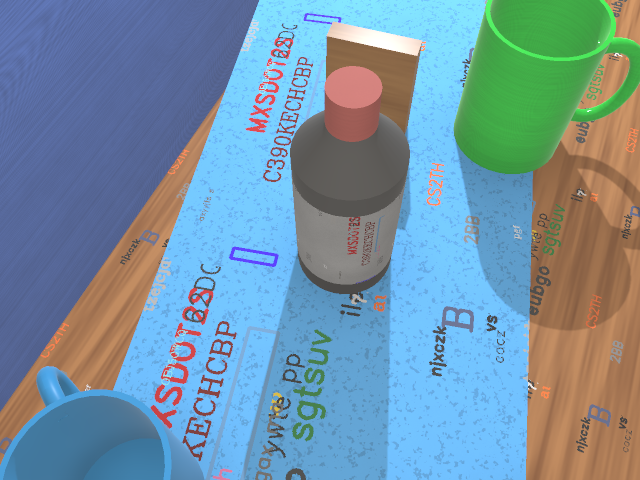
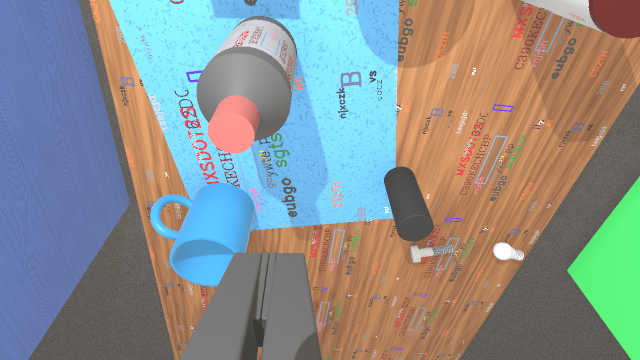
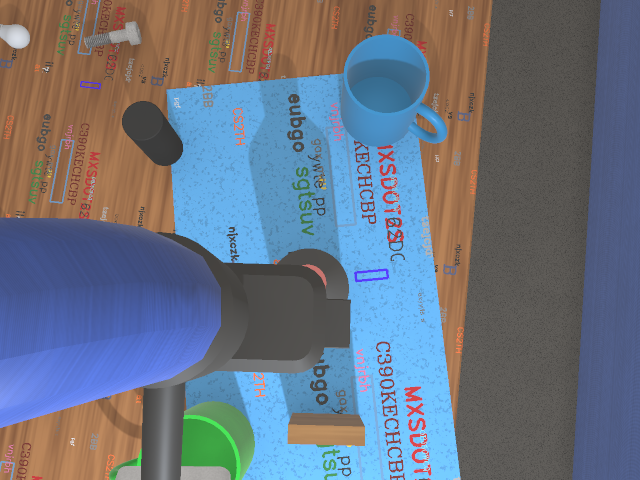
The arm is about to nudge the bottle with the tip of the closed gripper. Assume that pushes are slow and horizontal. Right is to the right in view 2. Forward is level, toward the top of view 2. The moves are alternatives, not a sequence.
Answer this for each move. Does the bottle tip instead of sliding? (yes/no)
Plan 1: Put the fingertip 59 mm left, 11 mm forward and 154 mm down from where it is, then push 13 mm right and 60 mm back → yes
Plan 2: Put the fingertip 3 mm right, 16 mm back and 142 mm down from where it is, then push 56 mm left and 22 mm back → yes
